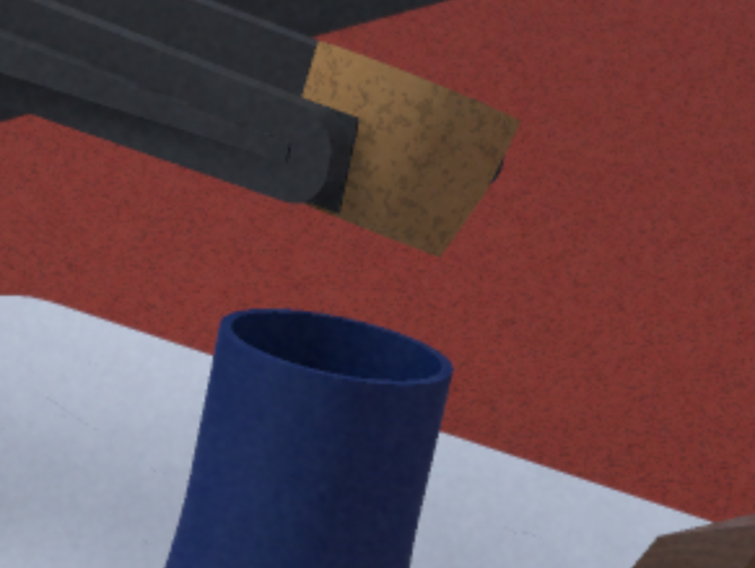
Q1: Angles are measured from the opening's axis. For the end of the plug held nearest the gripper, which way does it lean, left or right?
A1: right

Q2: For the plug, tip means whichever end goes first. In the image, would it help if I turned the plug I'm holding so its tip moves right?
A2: Yes

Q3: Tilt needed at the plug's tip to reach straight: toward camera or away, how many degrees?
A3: Away, 11.6°

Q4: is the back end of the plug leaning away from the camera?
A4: yes

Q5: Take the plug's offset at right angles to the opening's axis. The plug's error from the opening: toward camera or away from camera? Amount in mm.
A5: Away from camera, 27.6 mm.

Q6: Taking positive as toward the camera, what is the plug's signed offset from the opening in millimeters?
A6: -27.6 mm
